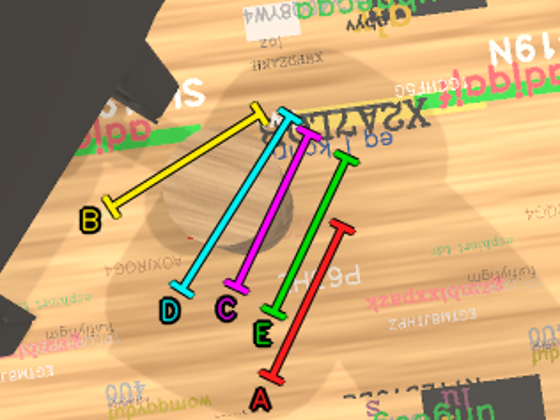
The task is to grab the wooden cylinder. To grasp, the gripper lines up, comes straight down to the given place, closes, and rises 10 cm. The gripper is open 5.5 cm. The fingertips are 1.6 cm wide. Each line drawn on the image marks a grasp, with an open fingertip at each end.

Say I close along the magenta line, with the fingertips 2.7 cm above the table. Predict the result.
It's held firmly, and lifts cleanly.
